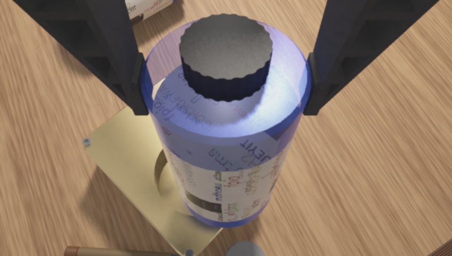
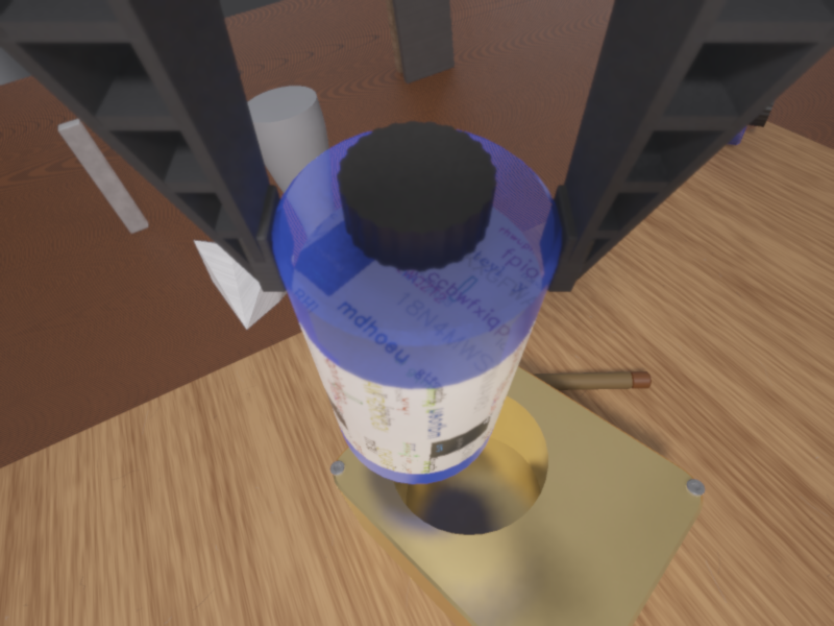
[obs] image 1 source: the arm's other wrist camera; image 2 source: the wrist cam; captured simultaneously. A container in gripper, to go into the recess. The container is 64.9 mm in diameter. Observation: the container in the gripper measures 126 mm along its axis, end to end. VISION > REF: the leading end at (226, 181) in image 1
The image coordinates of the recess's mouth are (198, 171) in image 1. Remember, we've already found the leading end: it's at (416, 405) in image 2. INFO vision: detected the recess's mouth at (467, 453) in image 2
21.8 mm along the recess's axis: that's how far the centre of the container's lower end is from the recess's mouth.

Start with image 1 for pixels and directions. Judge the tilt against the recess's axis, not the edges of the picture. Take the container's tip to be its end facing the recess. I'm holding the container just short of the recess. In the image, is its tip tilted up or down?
Down
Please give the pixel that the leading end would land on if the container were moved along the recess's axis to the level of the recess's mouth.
(222, 187)
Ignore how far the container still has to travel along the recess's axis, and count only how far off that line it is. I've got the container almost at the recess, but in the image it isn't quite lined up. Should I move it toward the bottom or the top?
top
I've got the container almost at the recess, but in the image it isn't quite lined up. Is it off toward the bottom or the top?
bottom
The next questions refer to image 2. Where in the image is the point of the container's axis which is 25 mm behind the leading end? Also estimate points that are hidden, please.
(416, 380)
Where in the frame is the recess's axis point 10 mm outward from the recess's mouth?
(466, 442)
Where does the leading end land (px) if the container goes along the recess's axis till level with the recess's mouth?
(423, 430)
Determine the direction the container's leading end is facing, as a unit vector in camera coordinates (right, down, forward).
[0.00, 0.53, 0.85]
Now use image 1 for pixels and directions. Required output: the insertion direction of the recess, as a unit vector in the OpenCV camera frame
[-0.13, 0.38, 0.92]
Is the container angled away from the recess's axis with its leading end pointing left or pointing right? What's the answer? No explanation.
Right
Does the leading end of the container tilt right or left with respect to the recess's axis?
Right
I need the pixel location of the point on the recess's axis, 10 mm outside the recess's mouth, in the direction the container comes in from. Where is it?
(198, 168)
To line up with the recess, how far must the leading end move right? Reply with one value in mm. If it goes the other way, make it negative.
-19
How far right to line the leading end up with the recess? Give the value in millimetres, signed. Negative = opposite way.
-19
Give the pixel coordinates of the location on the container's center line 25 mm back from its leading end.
(226, 166)
